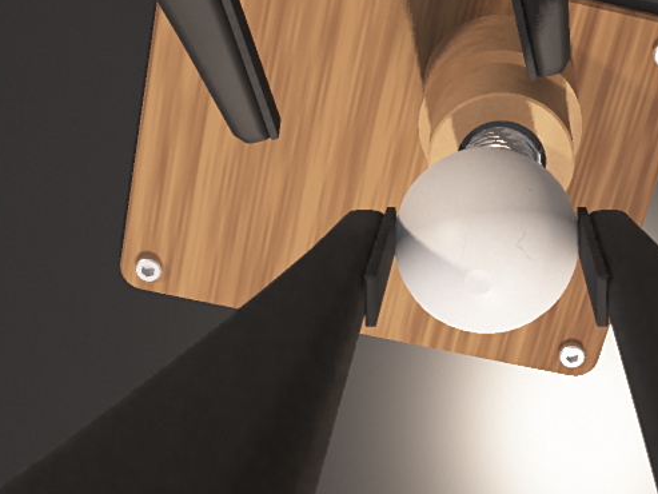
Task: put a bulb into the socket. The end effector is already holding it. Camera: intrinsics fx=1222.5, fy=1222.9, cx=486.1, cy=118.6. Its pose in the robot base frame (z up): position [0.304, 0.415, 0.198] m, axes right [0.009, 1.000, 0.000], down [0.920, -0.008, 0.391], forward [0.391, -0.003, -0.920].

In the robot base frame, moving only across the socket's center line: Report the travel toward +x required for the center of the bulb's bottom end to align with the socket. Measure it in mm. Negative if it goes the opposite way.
0.2
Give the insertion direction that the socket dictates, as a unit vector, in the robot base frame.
[0.00, 0.00, -1.00]
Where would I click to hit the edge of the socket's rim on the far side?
(502, 202)
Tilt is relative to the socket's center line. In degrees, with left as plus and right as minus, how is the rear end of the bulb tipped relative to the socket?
+5°
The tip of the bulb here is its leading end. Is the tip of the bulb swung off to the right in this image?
Yes.
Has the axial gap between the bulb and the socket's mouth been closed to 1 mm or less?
Yes
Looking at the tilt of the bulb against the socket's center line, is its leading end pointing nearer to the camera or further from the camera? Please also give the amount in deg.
Further, 3°
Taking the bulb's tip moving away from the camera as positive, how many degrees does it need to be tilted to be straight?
-3°
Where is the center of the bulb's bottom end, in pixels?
(501, 162)
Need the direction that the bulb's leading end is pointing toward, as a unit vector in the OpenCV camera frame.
[0.08, -0.34, 0.94]
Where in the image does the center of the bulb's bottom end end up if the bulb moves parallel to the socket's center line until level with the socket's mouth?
(501, 160)
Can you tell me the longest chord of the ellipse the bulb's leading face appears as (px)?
78 px
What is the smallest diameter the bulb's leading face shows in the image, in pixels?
71 px
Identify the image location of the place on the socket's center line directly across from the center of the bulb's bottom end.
(501, 164)
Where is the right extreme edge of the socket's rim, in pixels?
(546, 160)
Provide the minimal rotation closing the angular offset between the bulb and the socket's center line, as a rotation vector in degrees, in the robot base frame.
[-5, 3, 0]
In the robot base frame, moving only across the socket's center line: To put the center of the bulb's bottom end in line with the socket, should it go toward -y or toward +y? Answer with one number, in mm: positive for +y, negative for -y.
0.0
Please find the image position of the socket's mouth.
(501, 162)
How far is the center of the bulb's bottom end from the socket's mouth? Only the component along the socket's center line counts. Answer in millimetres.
0.7 mm
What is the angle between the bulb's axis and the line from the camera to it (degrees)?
22°
